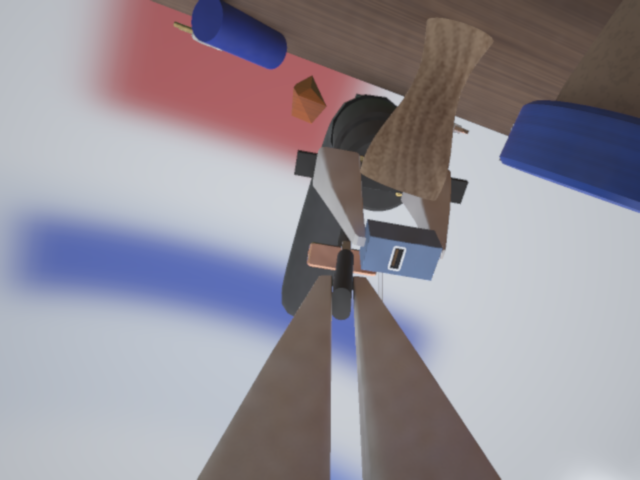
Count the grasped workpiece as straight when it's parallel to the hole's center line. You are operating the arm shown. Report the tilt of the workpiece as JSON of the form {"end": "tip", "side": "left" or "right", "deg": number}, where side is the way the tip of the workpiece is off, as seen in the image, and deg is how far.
{"end": "tip", "side": "right", "deg": 3}
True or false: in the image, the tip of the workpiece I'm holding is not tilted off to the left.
True
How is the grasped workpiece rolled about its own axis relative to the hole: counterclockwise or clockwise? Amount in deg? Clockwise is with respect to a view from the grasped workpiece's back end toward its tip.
Counterclockwise, 9 degrees
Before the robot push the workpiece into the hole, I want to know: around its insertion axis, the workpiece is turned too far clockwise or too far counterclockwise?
Too far counterclockwise
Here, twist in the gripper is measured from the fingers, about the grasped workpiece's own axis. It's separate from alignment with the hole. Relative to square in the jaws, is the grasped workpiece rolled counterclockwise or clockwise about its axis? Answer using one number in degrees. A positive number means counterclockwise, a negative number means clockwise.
0
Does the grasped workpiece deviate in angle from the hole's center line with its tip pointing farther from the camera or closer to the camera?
Farther
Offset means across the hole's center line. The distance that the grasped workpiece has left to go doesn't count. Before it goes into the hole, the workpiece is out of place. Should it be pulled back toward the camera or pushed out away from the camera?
Pushed out
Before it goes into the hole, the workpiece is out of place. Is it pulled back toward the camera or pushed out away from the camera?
Pulled back
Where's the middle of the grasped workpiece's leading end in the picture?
[346, 252]
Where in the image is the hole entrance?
[396, 258]
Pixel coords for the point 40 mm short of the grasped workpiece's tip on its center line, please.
[342, 294]
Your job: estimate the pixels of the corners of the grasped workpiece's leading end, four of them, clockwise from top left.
[342, 240], [351, 241], [350, 263], [341, 262]
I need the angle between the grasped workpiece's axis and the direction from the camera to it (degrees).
26 degrees
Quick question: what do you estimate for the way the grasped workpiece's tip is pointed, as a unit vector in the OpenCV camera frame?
[0.10, -0.43, 0.90]
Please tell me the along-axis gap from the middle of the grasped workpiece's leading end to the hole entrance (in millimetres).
3 mm
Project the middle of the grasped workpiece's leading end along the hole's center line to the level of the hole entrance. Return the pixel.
[346, 248]
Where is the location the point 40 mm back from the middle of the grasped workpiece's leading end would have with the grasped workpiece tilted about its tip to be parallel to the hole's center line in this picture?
[348, 299]
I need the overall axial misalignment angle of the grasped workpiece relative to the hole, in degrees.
5 degrees
